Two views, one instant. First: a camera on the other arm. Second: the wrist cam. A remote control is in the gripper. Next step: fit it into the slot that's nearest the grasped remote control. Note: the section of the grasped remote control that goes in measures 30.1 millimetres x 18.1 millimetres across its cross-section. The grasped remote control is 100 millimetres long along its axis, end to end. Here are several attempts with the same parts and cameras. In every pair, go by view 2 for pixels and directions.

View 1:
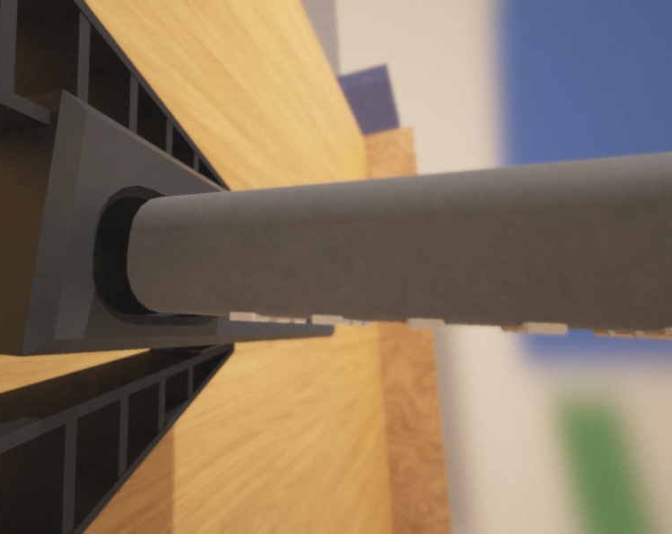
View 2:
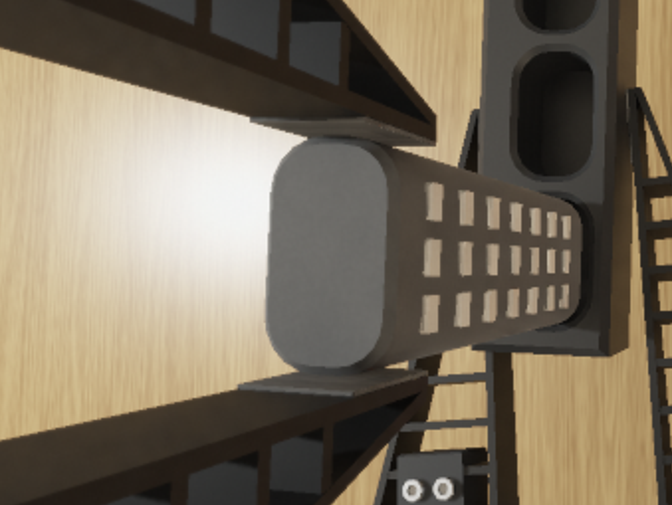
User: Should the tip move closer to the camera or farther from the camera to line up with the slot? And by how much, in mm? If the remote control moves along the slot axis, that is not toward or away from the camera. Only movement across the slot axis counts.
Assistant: 0 mm

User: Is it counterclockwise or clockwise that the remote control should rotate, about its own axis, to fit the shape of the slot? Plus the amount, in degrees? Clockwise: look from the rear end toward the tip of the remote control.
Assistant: 0°

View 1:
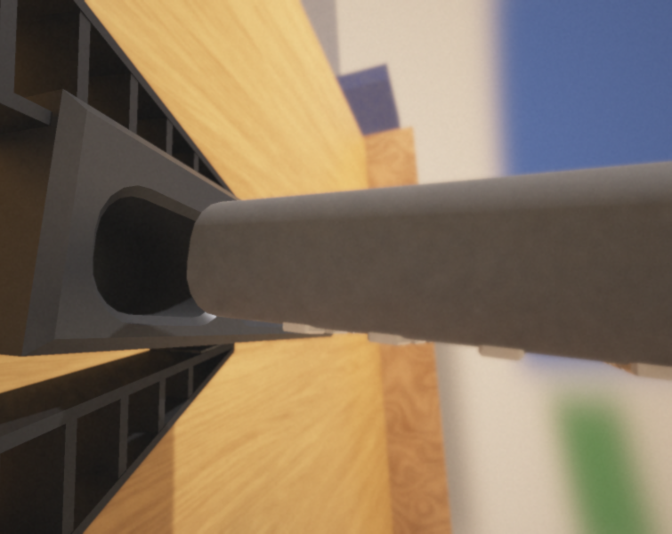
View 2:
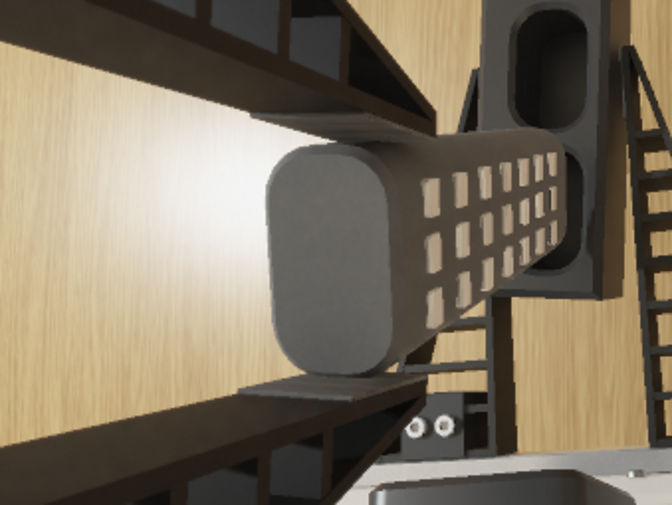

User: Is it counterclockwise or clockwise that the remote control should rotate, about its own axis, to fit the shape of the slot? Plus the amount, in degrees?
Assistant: 0°
